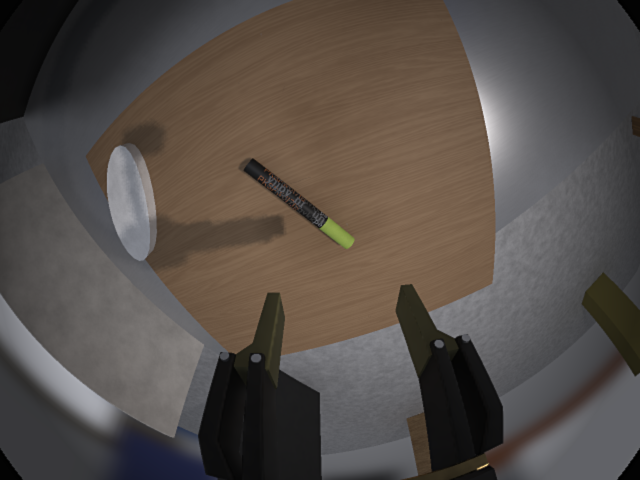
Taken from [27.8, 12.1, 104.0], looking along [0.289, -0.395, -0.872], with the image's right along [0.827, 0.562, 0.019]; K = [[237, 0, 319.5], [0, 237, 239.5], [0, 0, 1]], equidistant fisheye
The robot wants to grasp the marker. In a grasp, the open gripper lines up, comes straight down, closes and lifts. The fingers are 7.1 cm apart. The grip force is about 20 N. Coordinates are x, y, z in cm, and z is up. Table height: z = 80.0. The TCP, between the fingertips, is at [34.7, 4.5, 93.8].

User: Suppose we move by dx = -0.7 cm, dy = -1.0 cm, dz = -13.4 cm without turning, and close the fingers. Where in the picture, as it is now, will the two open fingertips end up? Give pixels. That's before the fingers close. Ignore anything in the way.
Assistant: [286, 220] and [351, 216]

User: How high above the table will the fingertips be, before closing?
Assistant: 0.4 cm

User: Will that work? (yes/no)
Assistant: yes

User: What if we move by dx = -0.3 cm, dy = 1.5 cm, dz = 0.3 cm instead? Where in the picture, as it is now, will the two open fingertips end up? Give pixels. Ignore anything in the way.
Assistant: [290, 293] and [413, 284]

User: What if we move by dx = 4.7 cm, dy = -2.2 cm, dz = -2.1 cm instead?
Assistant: [324, 326] and [410, 318]
